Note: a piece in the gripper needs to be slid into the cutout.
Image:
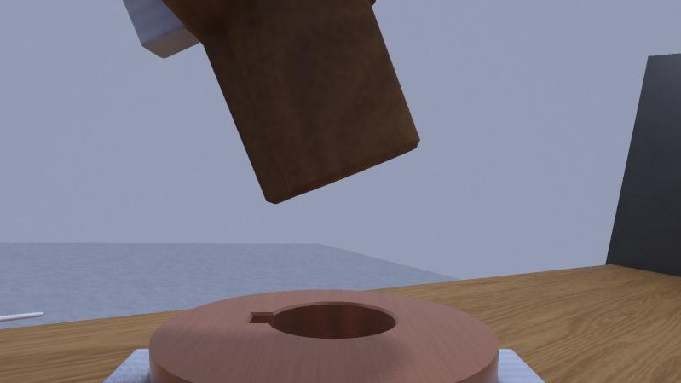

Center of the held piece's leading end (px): (355, 172)
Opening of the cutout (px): (332, 317)
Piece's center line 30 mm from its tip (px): (299, 26)
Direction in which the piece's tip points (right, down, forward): [0.37, 0.93, 0.10]
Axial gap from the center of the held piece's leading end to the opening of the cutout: 31.9 mm
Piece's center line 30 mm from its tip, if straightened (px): (356, 13)
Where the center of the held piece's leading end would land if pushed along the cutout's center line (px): (354, 327)
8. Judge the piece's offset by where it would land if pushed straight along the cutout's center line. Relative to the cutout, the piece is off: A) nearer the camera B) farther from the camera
A
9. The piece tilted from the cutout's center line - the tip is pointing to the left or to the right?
Right
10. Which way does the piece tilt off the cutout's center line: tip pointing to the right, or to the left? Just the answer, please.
Right
